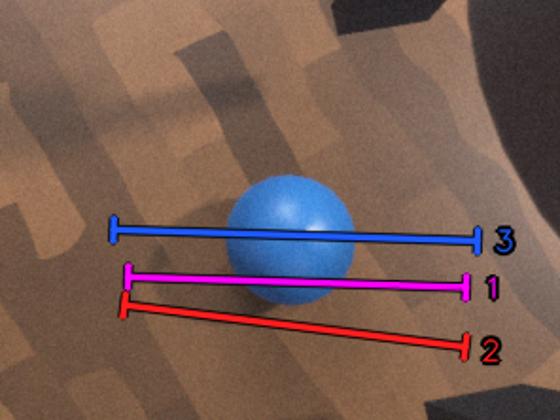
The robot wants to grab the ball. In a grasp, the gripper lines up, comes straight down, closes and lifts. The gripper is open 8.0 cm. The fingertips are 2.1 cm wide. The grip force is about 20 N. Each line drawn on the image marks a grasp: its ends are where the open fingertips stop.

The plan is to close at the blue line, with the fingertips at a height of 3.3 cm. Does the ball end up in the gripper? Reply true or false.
false
